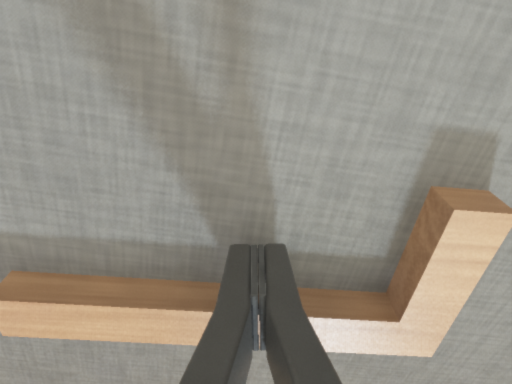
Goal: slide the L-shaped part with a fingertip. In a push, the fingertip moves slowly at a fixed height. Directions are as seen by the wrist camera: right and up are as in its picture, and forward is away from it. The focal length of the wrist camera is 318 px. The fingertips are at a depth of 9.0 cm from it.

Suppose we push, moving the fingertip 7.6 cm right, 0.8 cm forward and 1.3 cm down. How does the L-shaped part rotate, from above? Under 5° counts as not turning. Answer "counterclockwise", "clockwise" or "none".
clockwise

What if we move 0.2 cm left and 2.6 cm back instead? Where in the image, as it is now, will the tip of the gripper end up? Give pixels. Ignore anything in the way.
(246, 305)

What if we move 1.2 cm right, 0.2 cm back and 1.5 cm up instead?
(300, 221)

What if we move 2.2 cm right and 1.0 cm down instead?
(336, 306)
